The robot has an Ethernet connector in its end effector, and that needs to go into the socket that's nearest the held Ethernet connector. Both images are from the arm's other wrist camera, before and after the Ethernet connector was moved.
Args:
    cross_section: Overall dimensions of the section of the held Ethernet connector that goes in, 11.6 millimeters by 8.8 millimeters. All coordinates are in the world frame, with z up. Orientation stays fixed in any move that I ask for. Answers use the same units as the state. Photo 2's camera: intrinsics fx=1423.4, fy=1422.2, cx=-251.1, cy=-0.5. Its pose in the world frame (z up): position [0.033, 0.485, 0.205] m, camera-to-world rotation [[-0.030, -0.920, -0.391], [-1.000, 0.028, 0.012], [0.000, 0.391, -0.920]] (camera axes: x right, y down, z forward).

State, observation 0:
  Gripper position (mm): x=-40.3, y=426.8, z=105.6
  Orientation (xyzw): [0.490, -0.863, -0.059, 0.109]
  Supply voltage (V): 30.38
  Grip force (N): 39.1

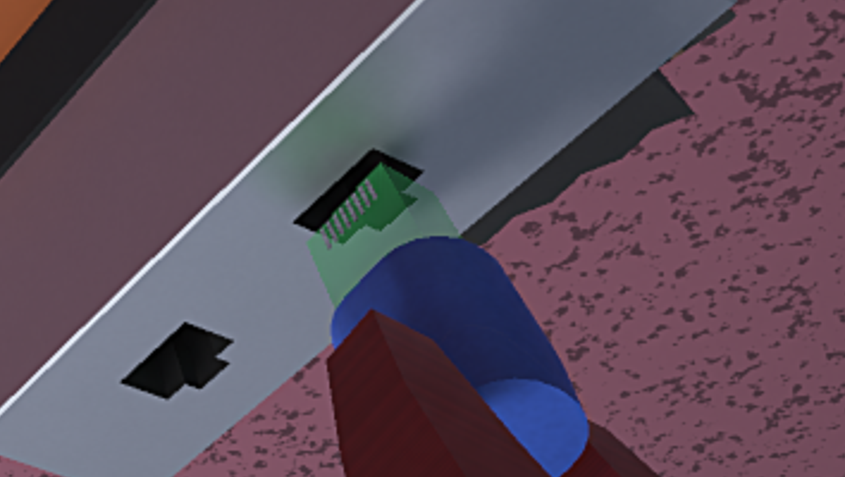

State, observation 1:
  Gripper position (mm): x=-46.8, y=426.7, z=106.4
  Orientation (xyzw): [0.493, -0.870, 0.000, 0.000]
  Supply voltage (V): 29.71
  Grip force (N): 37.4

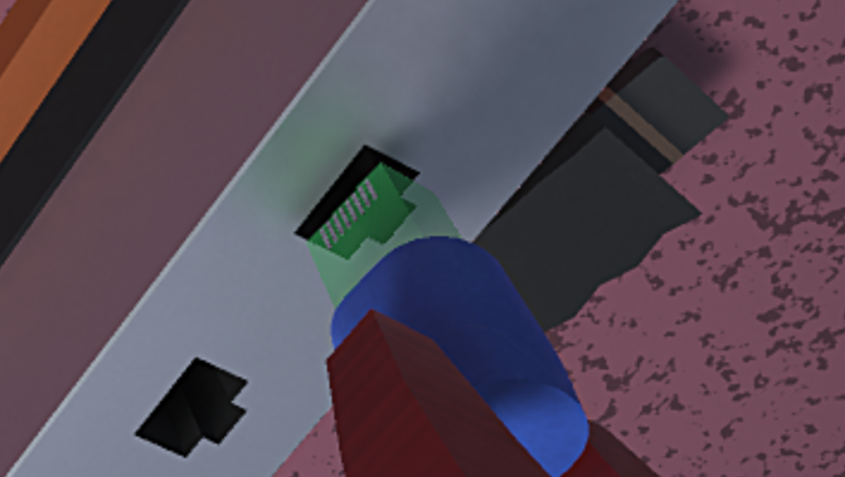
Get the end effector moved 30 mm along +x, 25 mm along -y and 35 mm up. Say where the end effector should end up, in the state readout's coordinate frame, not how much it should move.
x=-16.8, y=401.7, z=141.4
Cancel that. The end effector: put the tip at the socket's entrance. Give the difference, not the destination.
x=-0.1, y=0.1, z=-3.0
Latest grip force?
37.4 N
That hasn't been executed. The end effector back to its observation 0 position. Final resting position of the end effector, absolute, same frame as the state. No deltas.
x=-40.3, y=426.8, z=105.6
